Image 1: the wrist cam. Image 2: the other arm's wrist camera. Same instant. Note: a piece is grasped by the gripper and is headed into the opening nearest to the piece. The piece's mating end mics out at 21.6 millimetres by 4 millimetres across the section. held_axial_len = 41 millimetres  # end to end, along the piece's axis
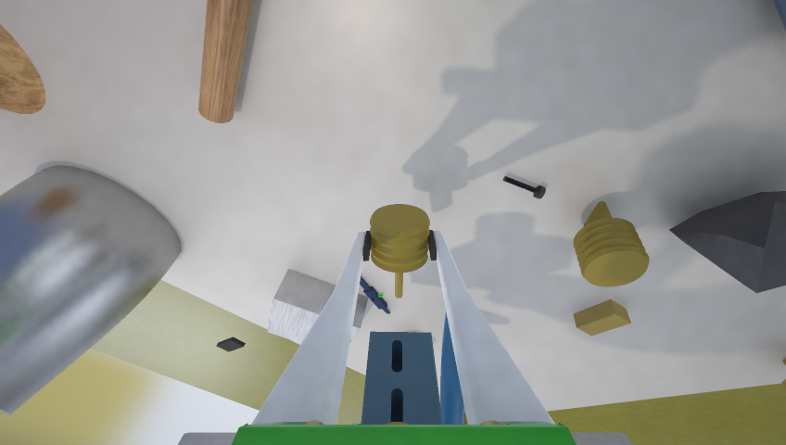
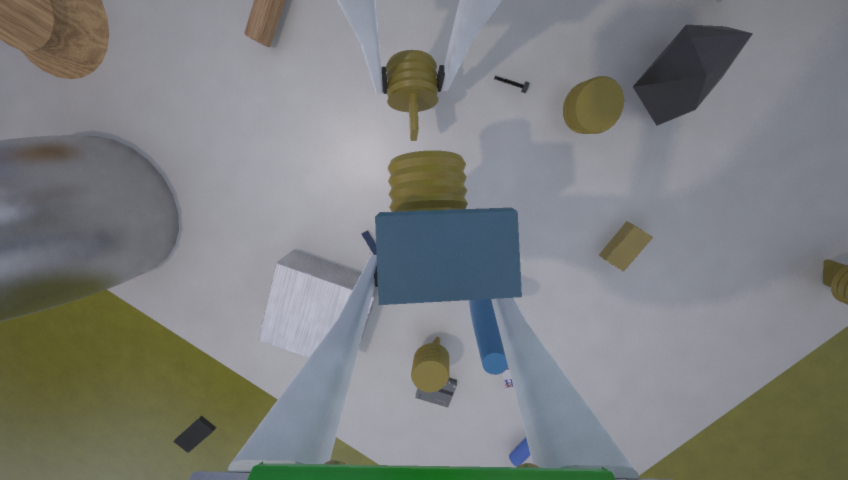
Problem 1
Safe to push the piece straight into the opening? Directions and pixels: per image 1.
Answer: Yes. It's lined up and straight, so push it straight in.

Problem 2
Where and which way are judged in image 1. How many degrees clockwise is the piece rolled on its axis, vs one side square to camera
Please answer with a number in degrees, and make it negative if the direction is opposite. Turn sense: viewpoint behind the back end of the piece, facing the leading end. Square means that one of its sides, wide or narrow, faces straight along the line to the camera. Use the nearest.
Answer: -1

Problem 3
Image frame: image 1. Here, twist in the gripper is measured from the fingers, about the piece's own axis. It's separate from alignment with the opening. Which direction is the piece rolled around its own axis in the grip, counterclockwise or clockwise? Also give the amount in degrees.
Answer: 0°
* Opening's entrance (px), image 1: [397, 355]
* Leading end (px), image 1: [398, 285]
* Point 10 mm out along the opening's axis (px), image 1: [397, 343]
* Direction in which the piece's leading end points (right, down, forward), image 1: [-0.01, 0.89, 0.45]
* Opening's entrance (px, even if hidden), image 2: [418, 229]
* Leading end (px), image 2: [414, 135]
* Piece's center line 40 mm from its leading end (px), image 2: [411, 65]
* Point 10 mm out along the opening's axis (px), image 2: [417, 211]
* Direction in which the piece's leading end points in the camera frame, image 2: [0.04, 1.00, -0.02]
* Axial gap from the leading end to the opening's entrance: 53 mm
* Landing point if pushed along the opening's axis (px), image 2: [418, 229]
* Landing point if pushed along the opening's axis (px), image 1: [397, 356]

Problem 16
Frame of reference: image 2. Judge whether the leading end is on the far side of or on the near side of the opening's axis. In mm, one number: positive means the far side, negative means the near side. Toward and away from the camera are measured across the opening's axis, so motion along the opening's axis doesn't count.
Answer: -1
